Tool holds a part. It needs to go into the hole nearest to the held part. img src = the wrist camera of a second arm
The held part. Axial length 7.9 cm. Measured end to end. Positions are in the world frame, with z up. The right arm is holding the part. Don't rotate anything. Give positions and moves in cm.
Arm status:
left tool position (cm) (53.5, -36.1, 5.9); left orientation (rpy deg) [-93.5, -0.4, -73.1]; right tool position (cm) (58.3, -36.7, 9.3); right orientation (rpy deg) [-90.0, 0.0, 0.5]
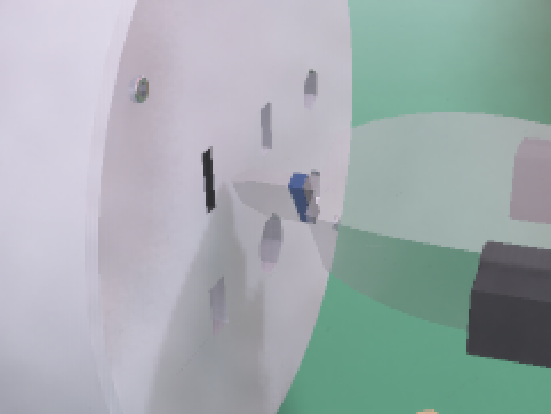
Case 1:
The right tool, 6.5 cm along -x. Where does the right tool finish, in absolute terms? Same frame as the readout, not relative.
(51.8, -36.7, 9.3)
